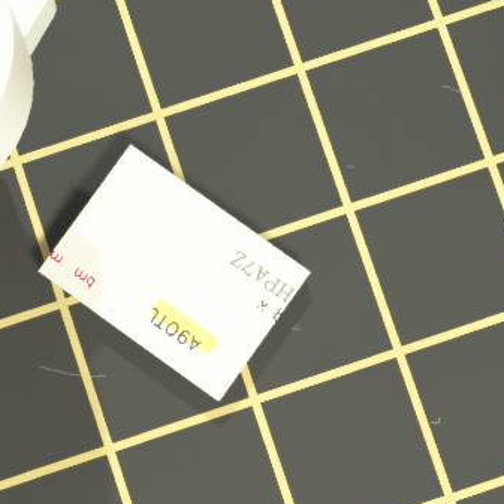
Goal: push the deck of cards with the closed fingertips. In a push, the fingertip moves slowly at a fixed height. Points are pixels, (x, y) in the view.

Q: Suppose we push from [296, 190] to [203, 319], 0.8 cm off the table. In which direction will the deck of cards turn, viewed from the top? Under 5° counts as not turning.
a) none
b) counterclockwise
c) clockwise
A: c
